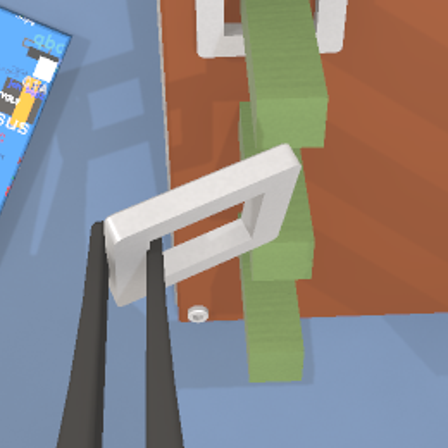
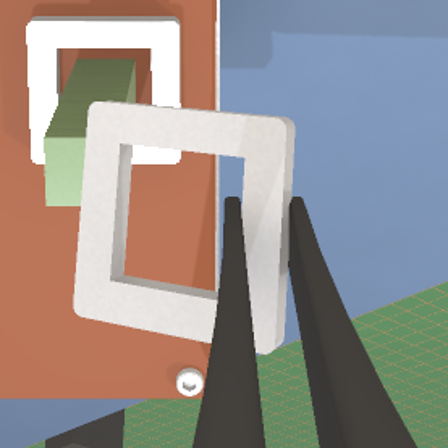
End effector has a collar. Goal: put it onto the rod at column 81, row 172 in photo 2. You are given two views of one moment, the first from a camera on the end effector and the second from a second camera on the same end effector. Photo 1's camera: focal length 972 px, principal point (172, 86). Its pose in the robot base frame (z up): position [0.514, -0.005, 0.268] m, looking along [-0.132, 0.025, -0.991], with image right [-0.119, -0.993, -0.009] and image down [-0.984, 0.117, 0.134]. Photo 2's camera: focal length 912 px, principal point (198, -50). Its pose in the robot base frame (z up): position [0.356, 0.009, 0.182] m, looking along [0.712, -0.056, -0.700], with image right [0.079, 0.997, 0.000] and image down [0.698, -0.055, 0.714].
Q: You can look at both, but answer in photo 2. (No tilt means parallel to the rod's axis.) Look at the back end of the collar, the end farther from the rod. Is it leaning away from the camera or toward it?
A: Toward it

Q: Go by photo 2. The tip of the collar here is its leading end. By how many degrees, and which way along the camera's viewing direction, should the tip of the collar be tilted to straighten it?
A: 15° toward the camera

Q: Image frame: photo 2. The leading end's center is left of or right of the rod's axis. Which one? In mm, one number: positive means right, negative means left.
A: 17

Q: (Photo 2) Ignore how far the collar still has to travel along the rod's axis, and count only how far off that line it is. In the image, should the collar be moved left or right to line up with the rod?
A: Left

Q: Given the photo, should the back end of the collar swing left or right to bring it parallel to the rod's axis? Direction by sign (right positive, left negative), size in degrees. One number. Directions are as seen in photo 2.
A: 26

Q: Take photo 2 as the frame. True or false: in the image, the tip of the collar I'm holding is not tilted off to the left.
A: True

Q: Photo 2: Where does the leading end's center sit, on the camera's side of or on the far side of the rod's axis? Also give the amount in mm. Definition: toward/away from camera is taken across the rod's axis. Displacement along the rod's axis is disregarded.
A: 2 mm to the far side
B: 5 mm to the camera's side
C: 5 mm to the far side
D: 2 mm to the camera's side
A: B

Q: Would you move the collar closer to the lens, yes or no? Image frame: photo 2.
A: No
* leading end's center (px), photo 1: (193, 217)
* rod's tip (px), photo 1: (291, 123)
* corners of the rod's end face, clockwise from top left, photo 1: (256, 99), (328, 96), (323, 146), (255, 149)
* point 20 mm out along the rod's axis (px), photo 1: (304, 214)
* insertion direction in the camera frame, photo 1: [-0.01, -0.67, 0.74]
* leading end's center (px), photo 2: (188, 216)
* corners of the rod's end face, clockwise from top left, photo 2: (43, 137), (118, 137), (119, 206), (45, 206)
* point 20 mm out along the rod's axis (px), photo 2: (63, 234)
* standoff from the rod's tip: 18 mm
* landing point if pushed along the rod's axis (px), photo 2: (189, 161)
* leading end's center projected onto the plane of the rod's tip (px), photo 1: (189, 135)
